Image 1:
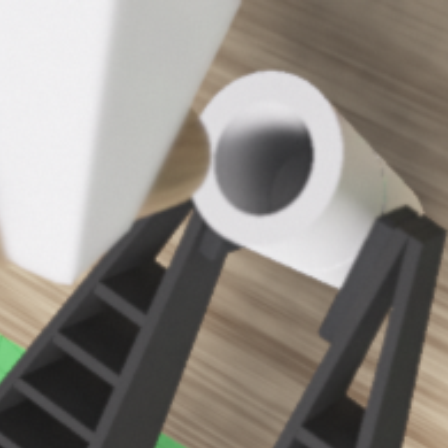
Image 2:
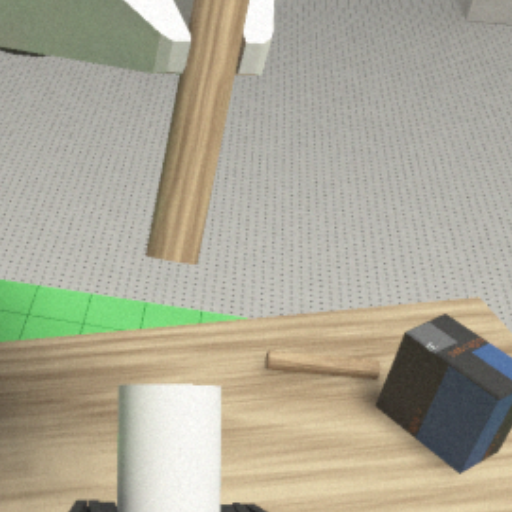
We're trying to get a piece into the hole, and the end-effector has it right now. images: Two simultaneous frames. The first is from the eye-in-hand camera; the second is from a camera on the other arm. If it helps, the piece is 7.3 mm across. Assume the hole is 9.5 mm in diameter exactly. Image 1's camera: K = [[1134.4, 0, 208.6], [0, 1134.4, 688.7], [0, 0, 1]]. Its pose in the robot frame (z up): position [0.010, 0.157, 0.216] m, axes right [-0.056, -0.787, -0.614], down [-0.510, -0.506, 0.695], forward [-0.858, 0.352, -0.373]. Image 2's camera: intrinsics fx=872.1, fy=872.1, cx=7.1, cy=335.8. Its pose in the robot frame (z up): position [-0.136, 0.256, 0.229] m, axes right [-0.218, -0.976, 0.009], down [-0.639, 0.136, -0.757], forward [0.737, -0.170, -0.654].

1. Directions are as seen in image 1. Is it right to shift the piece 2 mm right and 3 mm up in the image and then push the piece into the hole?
No. Tilt the piece's rear end 16 deg up in the image, pivoting on its tip. Then make that move, and slide it straight in.
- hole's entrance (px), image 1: (263, 160)
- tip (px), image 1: (166, 152)
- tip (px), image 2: (171, 260)
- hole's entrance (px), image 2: (169, 385)
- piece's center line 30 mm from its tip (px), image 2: (213, 41)
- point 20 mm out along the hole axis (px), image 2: (170, 248)
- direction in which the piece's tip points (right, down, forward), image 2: [-0.16, 0.97, 0.16]
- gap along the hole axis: 18 mm
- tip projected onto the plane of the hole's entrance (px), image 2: (170, 385)
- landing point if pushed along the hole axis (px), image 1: (238, 193)
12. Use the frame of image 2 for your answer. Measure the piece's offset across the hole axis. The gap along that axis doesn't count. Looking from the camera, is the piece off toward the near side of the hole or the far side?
Near side
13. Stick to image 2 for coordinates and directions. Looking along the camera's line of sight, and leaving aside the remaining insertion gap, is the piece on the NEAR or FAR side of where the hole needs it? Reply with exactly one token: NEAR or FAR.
NEAR
